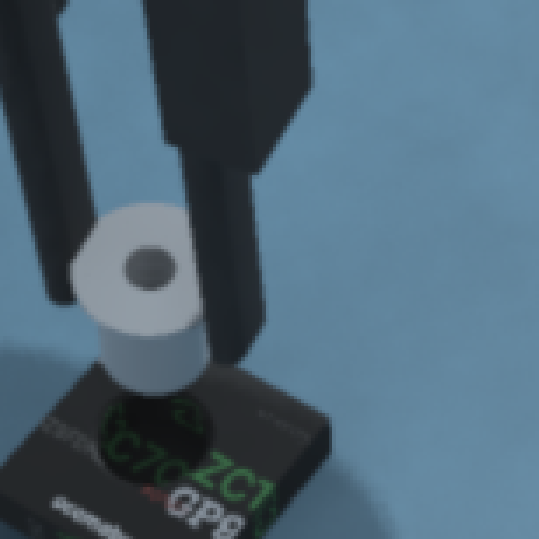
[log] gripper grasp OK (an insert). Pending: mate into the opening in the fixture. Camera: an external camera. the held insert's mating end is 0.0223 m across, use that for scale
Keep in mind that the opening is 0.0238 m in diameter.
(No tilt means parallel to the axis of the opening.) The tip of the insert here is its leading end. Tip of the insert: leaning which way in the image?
Left

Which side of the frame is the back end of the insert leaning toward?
Right

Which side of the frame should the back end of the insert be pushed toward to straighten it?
Left

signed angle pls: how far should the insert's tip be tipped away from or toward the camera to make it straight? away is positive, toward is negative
-6°

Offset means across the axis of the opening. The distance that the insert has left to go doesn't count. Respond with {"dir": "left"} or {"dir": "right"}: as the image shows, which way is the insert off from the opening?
{"dir": "right"}

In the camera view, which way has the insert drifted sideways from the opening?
To the right

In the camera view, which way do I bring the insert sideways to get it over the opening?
To the left

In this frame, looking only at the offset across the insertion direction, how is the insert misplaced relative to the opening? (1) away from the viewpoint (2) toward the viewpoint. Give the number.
1
